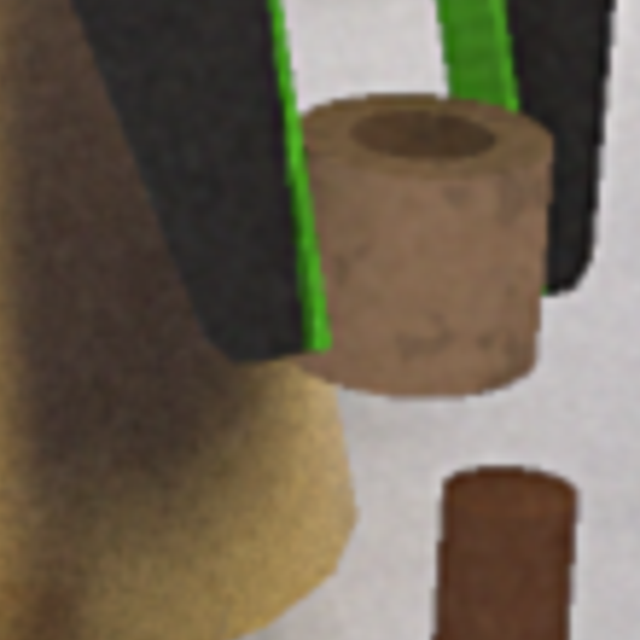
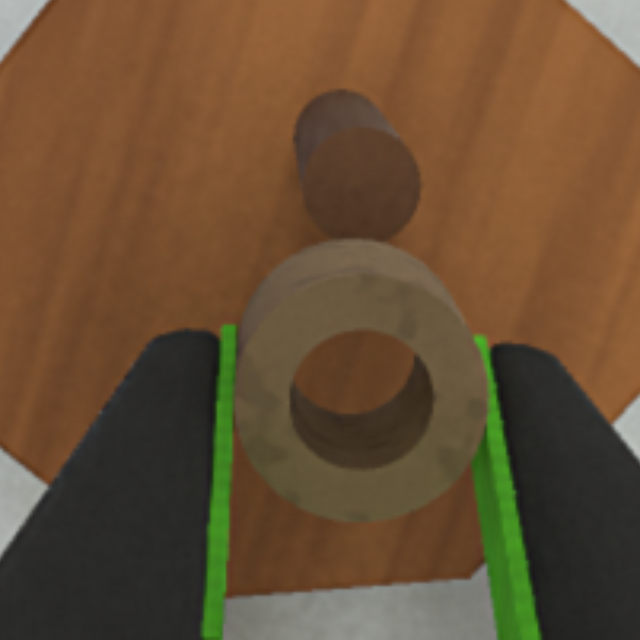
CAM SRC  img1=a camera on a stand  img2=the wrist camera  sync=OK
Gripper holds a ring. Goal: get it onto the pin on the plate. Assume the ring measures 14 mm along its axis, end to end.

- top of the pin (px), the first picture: (510, 491)
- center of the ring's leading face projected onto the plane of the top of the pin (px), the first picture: (404, 433)

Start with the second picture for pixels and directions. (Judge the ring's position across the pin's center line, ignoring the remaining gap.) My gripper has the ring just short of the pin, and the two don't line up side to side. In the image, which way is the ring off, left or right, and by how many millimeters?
Left, 1 mm
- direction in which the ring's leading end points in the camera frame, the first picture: [-0.09, 0.93, 0.36]
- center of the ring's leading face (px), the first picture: (409, 354)

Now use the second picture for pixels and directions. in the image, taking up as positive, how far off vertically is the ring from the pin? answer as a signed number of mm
-10 mm

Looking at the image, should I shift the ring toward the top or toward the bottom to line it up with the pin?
Shift it toward the top of the image.
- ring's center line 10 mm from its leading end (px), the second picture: (358, 386)
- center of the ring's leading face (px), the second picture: (350, 351)

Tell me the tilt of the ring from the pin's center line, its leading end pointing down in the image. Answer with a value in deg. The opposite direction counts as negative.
0
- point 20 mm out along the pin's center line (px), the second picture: (380, 231)
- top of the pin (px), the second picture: (361, 187)
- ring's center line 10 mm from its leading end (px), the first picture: (419, 195)
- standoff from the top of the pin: 5 mm
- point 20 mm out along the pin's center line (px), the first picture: (532, 168)
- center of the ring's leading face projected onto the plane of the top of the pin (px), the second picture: (347, 335)

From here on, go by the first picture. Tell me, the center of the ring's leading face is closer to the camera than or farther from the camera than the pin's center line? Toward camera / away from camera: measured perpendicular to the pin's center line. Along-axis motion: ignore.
farther

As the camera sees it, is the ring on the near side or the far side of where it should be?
the far side
